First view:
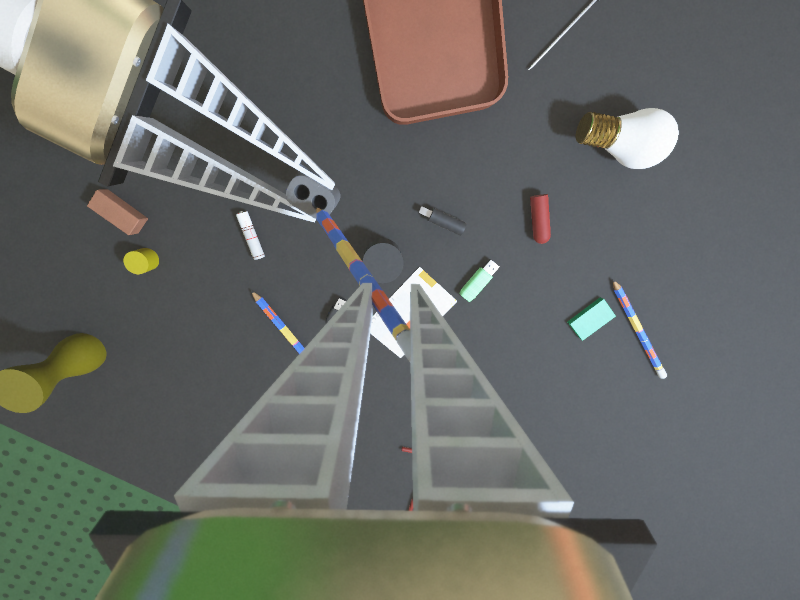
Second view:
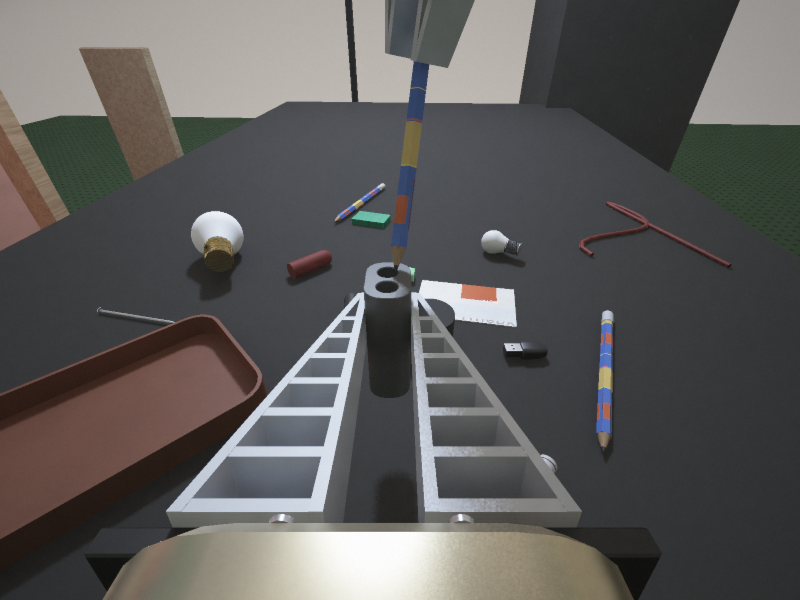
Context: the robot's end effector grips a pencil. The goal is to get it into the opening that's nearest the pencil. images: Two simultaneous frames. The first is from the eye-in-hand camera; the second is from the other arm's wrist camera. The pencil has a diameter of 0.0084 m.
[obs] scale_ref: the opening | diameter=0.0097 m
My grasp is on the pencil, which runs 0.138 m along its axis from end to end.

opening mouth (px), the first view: (319, 202)
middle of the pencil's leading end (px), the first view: (316, 207)
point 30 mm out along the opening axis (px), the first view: (313, 206)
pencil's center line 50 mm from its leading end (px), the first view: (343, 247)
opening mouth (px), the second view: (387, 272)
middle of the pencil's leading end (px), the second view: (395, 271)
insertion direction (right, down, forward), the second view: [0.00, 0.83, 0.56]
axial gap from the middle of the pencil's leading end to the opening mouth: 0.4 mm
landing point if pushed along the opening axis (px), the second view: (395, 272)
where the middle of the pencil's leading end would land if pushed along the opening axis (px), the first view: (316, 207)
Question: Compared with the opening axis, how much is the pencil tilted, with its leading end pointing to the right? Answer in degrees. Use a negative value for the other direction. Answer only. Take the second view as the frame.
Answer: -8
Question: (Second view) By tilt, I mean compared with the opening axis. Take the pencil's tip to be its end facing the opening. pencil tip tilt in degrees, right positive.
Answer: -8
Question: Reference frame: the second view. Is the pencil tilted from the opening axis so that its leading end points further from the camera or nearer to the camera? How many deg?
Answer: nearer, 32 degrees
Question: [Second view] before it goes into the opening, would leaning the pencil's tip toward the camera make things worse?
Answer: yes
